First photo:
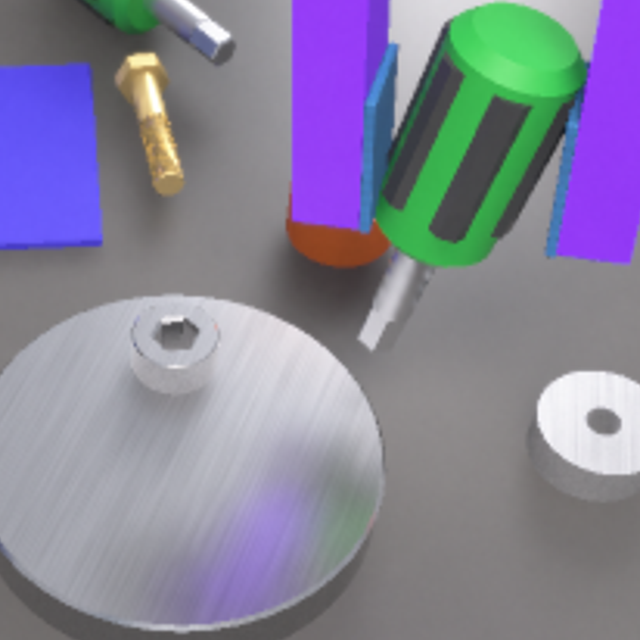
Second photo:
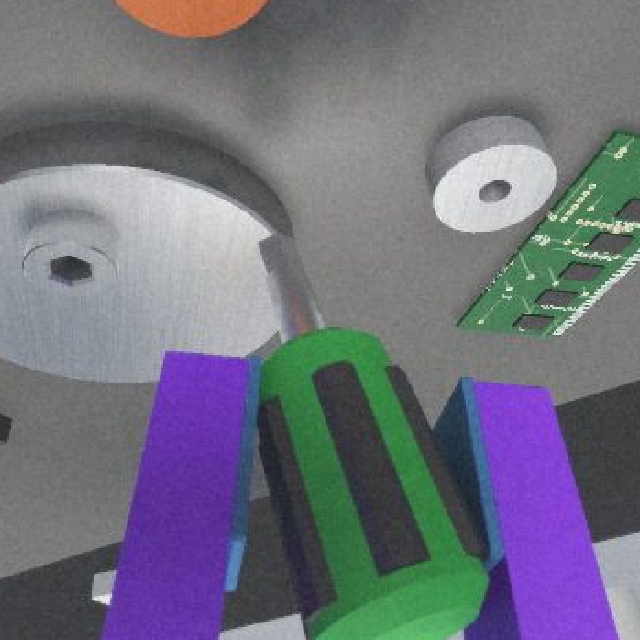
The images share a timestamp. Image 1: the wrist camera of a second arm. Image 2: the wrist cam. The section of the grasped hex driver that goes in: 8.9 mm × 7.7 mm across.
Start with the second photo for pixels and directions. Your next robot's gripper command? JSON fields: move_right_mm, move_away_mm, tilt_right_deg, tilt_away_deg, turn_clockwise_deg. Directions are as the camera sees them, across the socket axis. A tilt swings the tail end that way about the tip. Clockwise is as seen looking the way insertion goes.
{"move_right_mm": -41.9, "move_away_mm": 13.3, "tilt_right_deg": -10, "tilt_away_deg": 7, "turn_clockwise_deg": 5}
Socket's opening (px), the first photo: (175, 333)
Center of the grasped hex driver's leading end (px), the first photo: (375, 340)
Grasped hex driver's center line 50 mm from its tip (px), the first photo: (466, 156)
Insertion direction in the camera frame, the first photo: [-0.01, 0.55, 0.83]
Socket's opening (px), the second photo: (70, 271)
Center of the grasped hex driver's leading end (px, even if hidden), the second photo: (273, 246)
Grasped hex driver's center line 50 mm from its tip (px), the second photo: (348, 460)
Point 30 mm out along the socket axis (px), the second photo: (46, 401)
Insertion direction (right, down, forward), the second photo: [-0.11, -0.76, 0.64]
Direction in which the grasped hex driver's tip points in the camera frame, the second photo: [-0.30, -0.67, 0.68]
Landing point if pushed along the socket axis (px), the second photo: (273, 243)
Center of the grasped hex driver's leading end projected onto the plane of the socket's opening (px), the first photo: (375, 343)
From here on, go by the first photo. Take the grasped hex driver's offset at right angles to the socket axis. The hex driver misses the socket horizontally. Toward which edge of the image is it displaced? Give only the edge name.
right
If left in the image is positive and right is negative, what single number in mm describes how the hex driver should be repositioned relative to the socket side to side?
+43.8 mm
